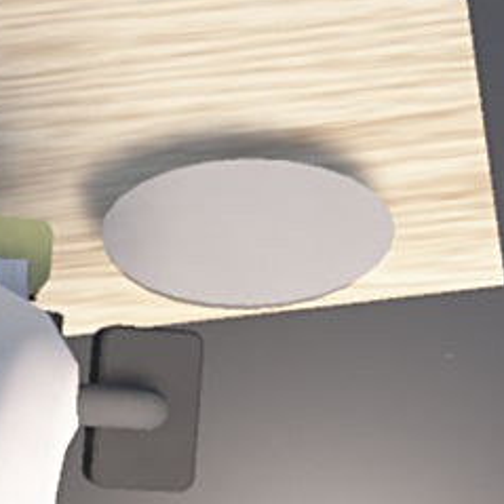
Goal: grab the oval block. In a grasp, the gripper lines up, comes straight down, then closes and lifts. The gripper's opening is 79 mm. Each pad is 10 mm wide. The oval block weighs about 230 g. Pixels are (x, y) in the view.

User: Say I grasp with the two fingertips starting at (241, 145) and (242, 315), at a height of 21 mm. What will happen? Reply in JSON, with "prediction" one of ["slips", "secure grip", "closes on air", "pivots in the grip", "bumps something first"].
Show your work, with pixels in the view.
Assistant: Way in: clear.
The fingers overlap it by 17 mm from their tips.
Width at the pads: 66 mm
Once gripped, the pads press on it head-on.
Weight: about 230 g
Center of mass: (246, 236), 3 mm horizontally from the middle of where it's gripped
The pads can hold that.
Answer: {"prediction": "secure grip"}
